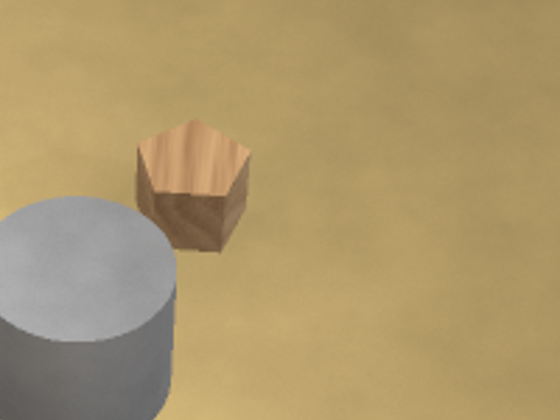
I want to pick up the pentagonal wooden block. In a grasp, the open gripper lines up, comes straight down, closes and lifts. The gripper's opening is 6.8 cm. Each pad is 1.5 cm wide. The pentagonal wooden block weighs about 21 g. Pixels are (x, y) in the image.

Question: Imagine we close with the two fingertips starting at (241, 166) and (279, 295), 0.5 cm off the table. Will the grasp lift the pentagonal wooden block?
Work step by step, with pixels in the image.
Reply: Way in: clear.
The fingers overlap it by 2.5 cm from their tips.
They only catch its edge, so the first finger pushes it aside.
Answer: No.
